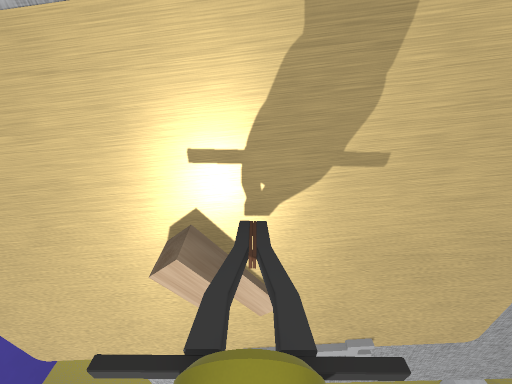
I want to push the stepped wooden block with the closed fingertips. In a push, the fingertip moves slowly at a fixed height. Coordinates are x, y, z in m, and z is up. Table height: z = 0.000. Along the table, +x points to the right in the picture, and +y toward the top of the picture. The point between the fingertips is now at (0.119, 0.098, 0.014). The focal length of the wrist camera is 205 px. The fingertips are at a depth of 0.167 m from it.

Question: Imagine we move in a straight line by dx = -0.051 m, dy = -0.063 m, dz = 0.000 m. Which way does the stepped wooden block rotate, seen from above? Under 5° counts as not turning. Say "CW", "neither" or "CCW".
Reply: CCW
